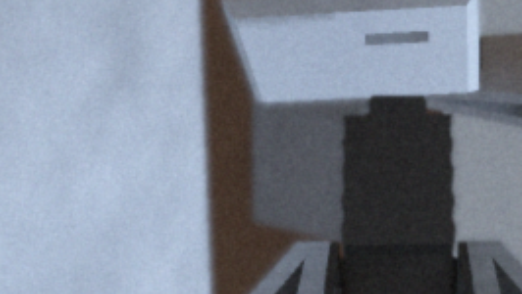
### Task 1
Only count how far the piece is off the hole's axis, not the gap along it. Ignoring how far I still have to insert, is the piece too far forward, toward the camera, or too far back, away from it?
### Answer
It's too far back.

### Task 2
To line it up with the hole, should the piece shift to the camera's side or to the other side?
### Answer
the camera's side

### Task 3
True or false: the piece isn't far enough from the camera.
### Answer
False

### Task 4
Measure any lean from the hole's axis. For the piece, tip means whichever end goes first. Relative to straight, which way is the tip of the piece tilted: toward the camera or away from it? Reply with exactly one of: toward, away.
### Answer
toward
